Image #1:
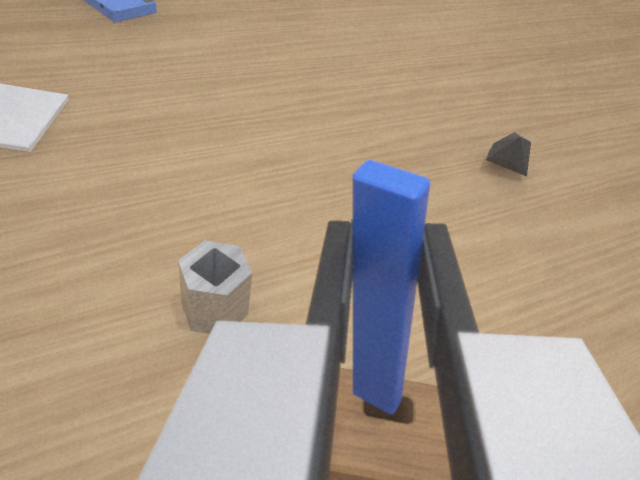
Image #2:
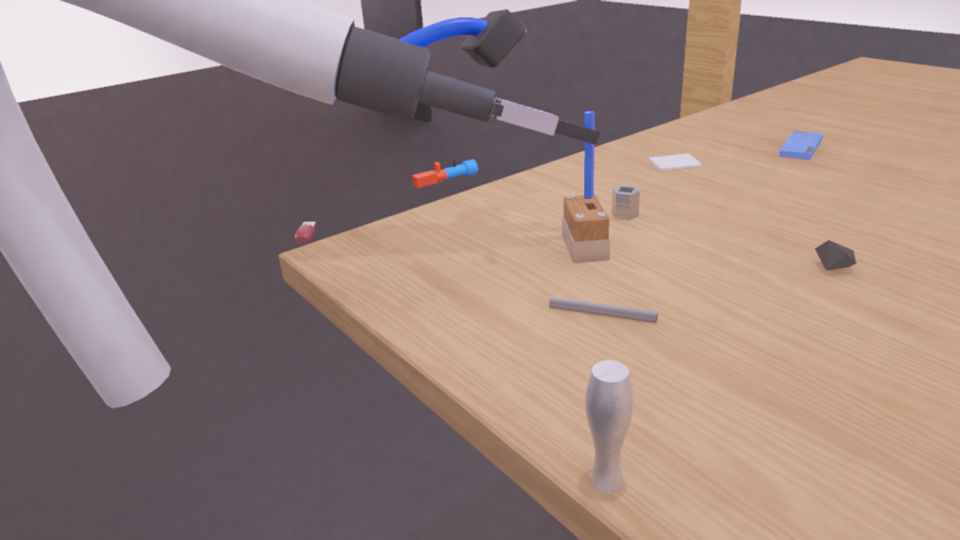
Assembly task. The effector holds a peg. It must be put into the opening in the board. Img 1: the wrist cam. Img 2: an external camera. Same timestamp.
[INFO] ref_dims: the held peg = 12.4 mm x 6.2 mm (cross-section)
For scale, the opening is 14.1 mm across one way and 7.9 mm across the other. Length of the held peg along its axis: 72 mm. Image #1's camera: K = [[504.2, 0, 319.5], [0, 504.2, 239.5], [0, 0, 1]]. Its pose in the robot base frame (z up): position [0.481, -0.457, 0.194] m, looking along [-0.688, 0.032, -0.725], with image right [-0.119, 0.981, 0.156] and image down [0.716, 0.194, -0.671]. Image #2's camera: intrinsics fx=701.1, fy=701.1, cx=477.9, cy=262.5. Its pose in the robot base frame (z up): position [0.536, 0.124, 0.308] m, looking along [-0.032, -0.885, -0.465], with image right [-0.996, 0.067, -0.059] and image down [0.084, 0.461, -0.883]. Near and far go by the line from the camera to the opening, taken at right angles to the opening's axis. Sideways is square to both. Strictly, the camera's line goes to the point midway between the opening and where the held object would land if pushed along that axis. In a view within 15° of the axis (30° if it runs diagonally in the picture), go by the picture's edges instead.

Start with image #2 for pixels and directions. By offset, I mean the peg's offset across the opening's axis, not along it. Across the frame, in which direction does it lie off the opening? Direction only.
left

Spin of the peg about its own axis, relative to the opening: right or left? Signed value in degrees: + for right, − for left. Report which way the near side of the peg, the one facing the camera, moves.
-26

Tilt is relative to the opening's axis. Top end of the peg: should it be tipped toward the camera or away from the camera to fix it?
toward

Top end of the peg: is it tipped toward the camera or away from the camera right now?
away

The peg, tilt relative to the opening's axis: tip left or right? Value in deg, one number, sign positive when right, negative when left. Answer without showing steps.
1

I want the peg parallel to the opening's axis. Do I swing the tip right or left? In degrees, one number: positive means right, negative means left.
-1

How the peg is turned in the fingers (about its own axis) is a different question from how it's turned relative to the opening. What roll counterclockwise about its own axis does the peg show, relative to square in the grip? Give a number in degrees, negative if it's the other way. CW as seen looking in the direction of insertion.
-27

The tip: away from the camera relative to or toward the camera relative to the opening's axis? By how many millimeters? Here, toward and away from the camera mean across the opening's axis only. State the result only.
4.6 mm away
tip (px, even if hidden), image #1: [376, 395]
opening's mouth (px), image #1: [389, 406]
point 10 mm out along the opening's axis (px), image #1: [398, 389]
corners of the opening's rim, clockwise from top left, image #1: [364, 388], [413, 397], [414, 424], [363, 414]
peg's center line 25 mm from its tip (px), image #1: [380, 341]
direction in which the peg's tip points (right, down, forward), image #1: [0.05, 0.72, 0.69]
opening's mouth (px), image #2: [591, 206]
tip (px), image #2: [589, 197]
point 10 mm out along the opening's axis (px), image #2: [591, 195]
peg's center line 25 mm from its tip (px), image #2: [589, 168]
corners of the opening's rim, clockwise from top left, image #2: [584, 203], [593, 202], [597, 209], [588, 209]
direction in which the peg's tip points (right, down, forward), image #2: [0.04, 0.96, 0.27]
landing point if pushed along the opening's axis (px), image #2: [589, 204]
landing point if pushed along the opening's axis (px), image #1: [371, 405]

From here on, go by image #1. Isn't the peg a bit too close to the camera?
Yes

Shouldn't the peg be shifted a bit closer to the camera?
No
